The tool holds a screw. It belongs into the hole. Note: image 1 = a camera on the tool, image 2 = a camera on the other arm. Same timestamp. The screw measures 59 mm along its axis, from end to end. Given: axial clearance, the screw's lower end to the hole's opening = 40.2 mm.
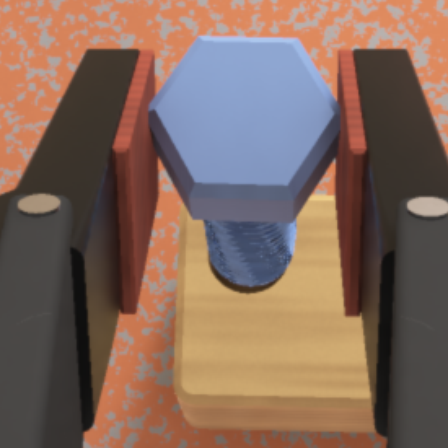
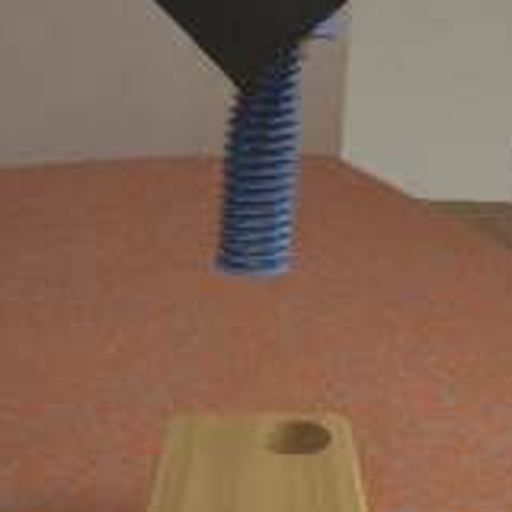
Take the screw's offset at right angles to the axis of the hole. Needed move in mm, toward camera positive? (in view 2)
-1.3 mm
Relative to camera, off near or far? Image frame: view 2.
Near
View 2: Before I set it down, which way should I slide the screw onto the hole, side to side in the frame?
Right
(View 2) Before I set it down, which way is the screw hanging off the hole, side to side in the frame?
Left
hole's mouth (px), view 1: [248, 253]
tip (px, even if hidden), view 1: [251, 246]
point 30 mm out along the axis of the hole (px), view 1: [246, 211]
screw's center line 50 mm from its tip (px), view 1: [245, 137]
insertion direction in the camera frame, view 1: [0.04, 0.35, 0.94]
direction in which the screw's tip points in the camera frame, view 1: [0.05, 0.39, 0.92]
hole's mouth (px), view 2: [294, 437]
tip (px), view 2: [251, 267]
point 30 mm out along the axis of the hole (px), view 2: [296, 312]
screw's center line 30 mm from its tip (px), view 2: [262, 124]
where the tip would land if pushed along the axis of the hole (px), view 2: [252, 440]
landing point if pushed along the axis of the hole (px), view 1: [253, 298]
